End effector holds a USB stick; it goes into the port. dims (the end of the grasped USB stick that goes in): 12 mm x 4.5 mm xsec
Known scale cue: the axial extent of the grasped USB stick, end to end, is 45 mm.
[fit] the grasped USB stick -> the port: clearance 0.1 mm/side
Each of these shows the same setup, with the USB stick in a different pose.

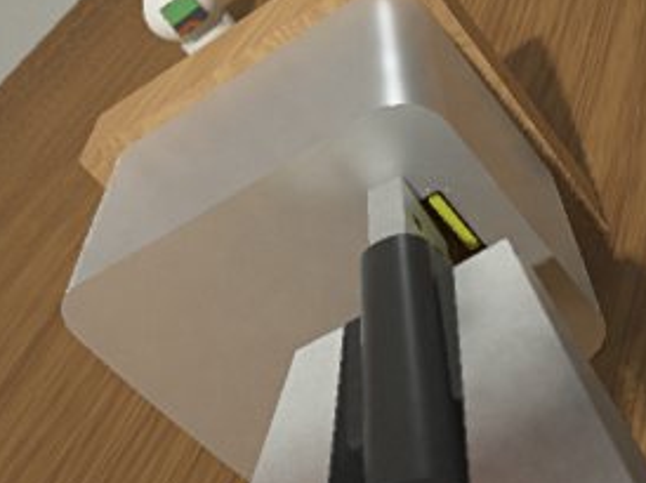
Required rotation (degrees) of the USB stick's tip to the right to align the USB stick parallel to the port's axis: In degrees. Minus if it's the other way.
0
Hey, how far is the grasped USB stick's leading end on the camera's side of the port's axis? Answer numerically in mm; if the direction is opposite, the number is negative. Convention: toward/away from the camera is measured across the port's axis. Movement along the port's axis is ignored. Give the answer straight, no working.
+3.1
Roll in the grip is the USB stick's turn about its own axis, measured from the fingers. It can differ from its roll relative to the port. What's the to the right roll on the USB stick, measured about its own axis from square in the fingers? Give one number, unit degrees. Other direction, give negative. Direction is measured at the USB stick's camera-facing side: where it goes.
+5
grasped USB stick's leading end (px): [407, 217]
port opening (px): [449, 231]
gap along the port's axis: 0.1 mm

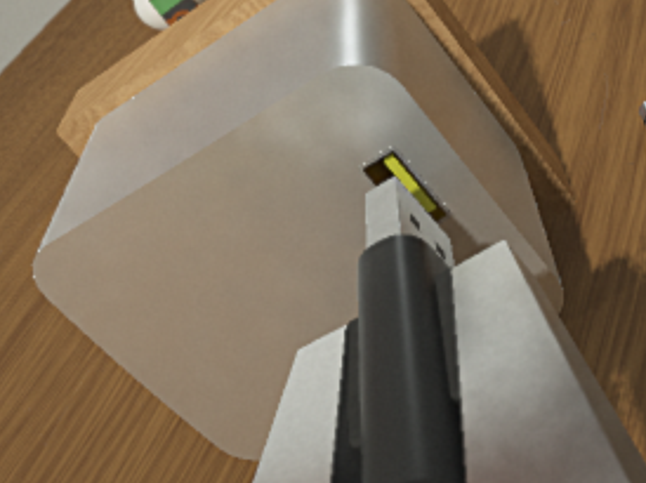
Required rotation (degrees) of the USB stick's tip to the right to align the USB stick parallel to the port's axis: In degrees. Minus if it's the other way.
0
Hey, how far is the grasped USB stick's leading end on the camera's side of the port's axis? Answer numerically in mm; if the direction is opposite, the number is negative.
0.0
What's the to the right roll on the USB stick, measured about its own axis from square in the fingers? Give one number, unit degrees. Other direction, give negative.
0
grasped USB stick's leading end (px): [408, 217]
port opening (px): [405, 192]
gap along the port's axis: 5.2 mm

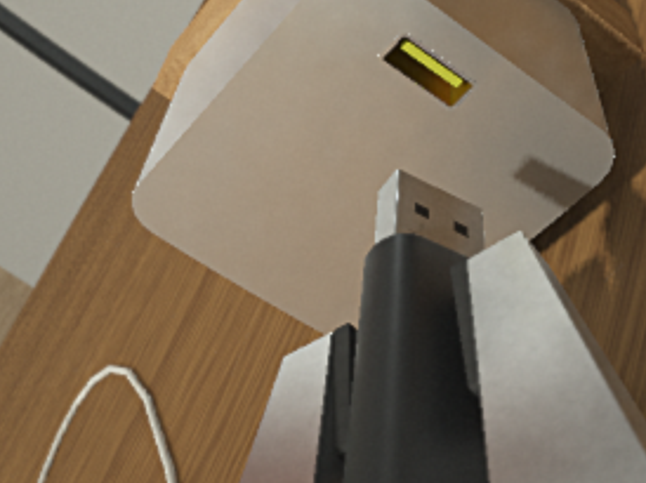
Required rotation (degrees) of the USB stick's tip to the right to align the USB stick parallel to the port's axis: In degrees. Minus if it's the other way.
0
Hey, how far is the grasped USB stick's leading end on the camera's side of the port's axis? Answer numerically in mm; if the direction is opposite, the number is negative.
-5.2
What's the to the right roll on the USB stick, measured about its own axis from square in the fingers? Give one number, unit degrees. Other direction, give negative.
-24
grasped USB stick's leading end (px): [430, 200]
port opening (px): [428, 72]
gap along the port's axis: 20.2 mm

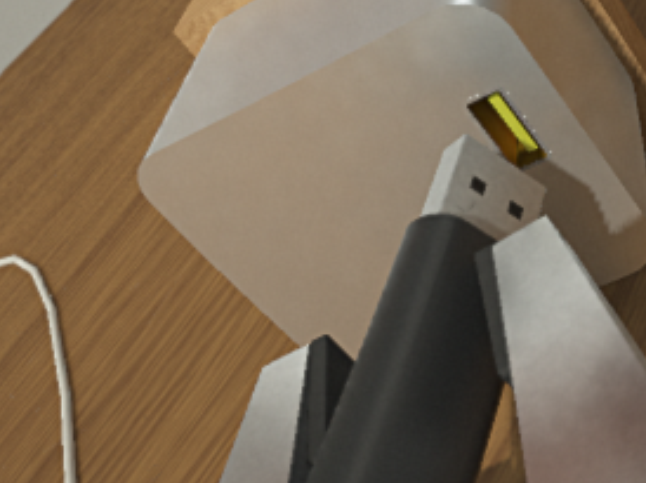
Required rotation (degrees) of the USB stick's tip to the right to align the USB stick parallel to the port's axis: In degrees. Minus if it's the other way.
-10
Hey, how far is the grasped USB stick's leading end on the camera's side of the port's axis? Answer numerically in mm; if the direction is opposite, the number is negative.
+2.1
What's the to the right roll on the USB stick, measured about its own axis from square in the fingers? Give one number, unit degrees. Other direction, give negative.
-21
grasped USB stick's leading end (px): [495, 168]
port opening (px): [507, 131]
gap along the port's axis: 9.4 mm

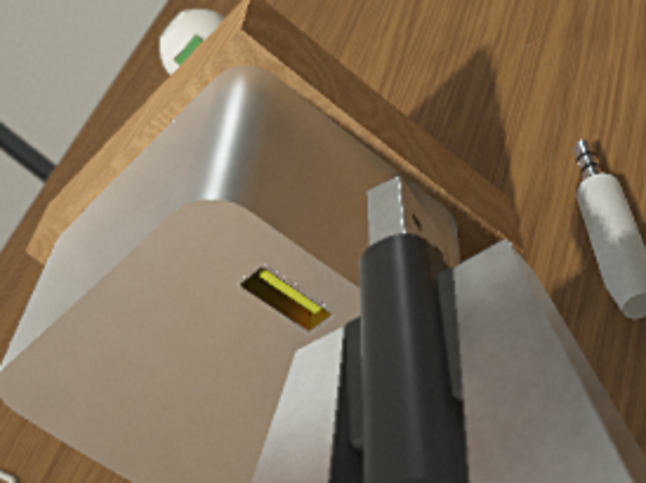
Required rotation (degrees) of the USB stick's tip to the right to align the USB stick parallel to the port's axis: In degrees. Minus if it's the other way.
+1
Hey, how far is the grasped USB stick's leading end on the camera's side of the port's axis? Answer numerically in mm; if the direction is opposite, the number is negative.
+16.7
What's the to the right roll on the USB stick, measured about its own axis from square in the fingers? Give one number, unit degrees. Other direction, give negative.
+5
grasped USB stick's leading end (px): [407, 217]
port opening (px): [286, 299]
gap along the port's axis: 2.8 mm

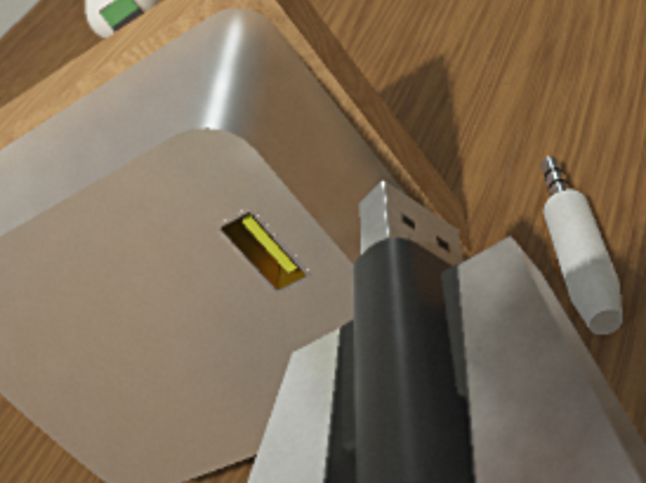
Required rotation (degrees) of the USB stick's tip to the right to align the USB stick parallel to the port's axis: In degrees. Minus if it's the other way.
0
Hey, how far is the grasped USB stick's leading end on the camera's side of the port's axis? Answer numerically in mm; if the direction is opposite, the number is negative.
+7.0
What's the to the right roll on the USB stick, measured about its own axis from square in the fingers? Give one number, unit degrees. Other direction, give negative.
-15
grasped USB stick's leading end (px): [409, 216]
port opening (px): [264, 252]
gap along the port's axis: 1.6 mm

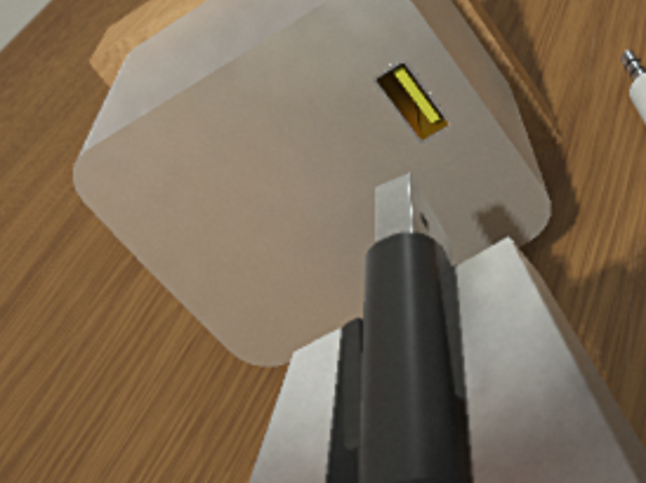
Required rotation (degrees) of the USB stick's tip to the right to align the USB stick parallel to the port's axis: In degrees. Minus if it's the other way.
-2
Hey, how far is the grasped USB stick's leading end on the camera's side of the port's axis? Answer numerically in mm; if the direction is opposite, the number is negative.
-2.2
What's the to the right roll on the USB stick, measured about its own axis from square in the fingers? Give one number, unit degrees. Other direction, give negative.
+9
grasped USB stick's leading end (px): [414, 215]
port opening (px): [412, 102]
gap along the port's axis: 23.8 mm
